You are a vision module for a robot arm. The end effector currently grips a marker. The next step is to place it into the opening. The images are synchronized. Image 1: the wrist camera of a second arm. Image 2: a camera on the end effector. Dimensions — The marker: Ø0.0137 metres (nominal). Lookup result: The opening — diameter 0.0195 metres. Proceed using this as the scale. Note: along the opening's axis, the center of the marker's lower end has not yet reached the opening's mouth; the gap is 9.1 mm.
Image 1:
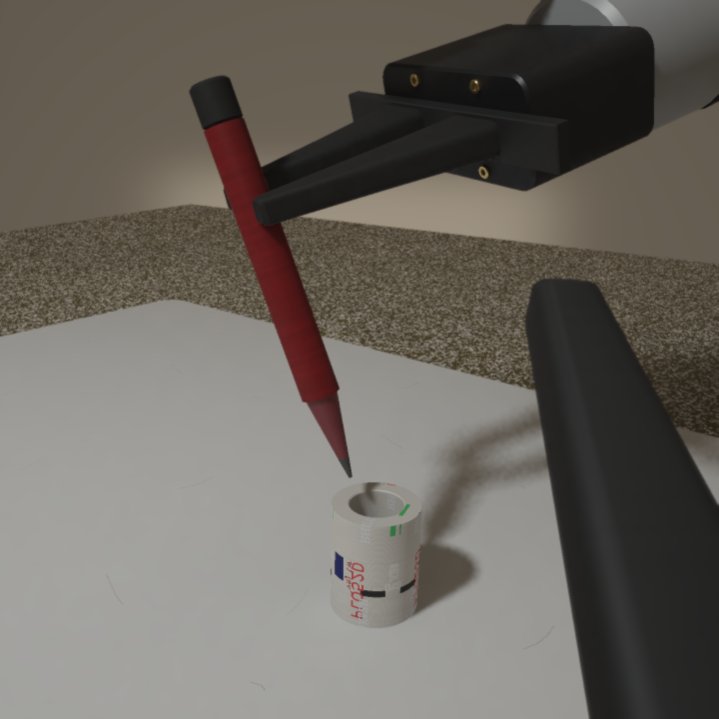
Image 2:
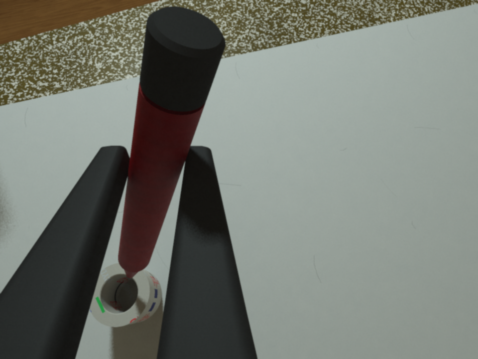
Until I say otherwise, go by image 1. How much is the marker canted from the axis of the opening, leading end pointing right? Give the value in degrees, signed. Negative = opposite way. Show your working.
Leading end at (350, 477)
50 mm back along its center line: (303, 345)
If it were straight, that would be at (353, 341)
The difference has a component of 51.2 px left
At about 2.97 px/mm, that's 51.2 / 2.97 = 17.2 mm
Its tail end leans asin(17.2 / 50) = 20° that way, so its leading end points right
So: 20
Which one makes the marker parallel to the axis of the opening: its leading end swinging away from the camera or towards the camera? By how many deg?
Away, 6°
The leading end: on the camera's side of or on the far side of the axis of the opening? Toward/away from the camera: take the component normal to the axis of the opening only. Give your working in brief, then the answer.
Image 1: leading end at (350, 477), opening at (376, 503)
Image 2: leading end at (129, 278), opening at (119, 293)
Let g be the gap along the axis, d the offset away from image 1's camera, and s the offset to the right in image 1
s ≈ -9.5 mm
In image 1 it looks 8.7 mm out along the axis: 0.88 g + 0.48 d + 0.01 s = 8.7
In image 2 it looks -3.3 mm out along the axis: 0.28 g - 0.84 d + 0.48 s = -3.3
Solving: g = 9.1 mm, d = 1.5 mm
So: Far side
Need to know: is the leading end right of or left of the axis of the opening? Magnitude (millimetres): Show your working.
Leading end at (350, 477), opening at (376, 503)
Gap along the axis ≈ 9.1 mm
Pushed straight in, it lands at (350, 500)
Its miss has a component of 26.7 px left
Scale that way ≈ 2.82 px/mm
Offset = 26.7 / 2.82 = 9.5 mm
So: Left, 9.5 mm
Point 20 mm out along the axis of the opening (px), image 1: (378, 451)
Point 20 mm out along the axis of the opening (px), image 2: (107, 292)
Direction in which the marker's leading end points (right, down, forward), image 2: [-0.32, 0.55, 0.77]
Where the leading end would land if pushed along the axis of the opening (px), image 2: (133, 280)
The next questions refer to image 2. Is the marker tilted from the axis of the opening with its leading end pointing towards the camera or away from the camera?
Away
